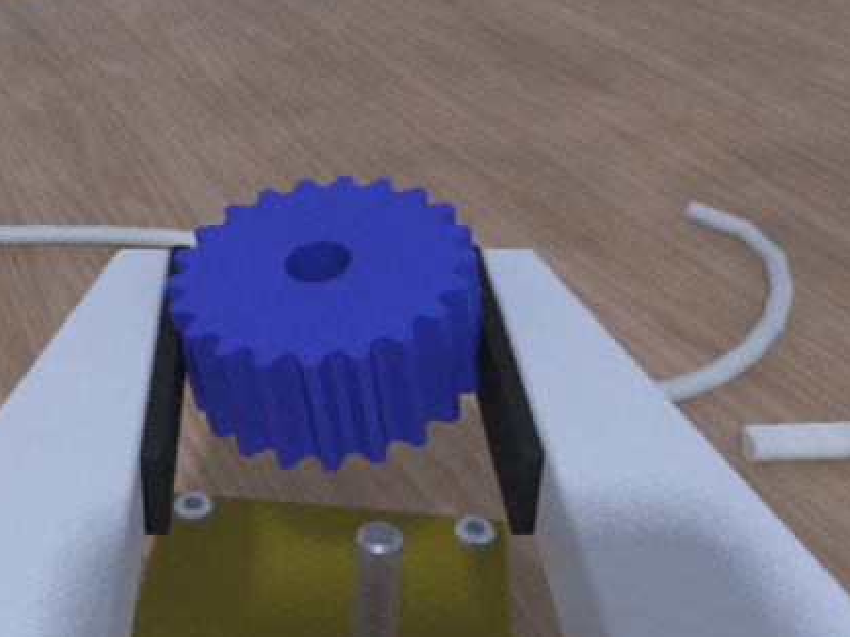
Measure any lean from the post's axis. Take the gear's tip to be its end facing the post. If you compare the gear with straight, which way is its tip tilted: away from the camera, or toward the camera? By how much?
Away from the camera, 7 degrees

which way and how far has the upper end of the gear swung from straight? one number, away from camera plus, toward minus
-7°

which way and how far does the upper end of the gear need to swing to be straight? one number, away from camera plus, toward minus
+7°

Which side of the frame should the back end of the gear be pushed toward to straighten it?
Right

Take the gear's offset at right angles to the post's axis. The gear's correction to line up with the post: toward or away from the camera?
Toward

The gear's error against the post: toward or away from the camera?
Away

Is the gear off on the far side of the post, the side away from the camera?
Yes

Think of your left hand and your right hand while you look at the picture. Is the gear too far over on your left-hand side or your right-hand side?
It's too far over on the left-hand side.

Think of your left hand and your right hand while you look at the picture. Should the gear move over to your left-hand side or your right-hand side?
It should move over to the right-hand side.
